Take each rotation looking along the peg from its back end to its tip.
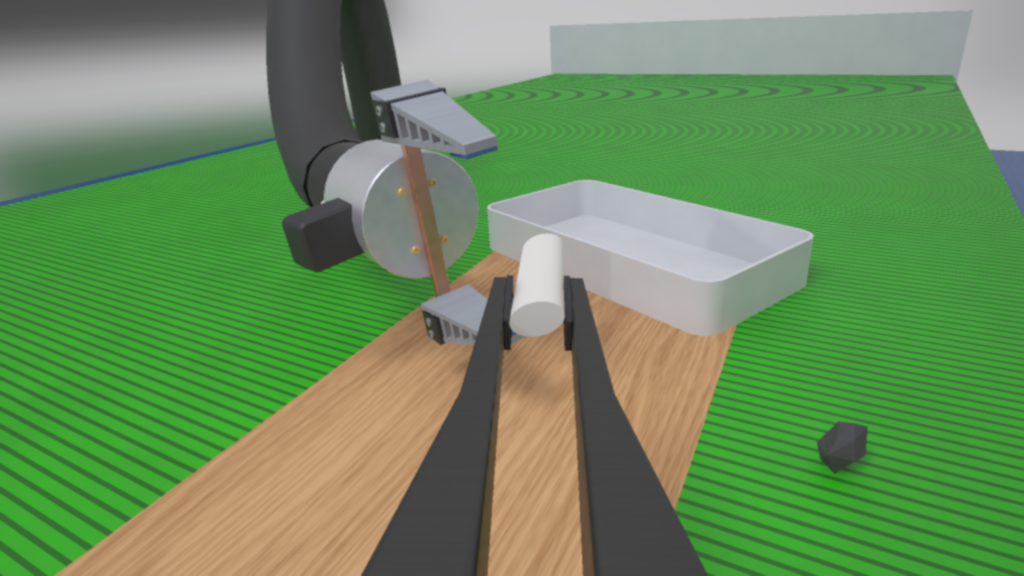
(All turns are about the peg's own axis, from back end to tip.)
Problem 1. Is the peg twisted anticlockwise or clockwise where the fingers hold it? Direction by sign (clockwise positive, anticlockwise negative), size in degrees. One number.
-16

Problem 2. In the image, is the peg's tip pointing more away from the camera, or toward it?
away

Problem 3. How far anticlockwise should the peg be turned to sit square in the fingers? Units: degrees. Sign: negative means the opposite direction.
-16
